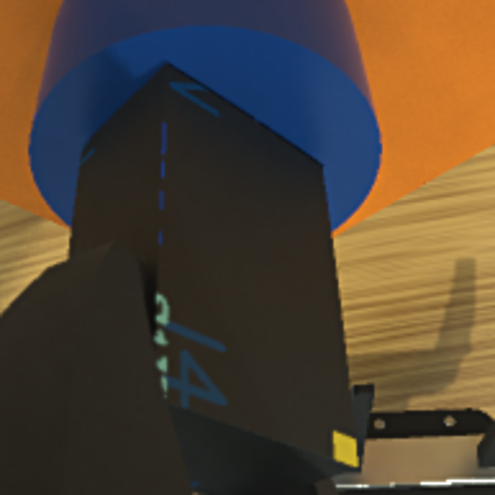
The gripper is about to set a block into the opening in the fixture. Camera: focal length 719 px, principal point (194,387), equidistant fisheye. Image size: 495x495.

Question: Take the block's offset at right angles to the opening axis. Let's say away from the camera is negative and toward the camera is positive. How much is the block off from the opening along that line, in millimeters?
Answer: +1.6 mm

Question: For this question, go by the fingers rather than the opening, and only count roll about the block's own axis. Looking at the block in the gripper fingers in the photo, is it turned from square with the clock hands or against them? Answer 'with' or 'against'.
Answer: against

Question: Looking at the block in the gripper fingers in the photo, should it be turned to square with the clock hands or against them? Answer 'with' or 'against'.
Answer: with

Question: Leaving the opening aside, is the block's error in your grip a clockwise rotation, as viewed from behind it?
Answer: No
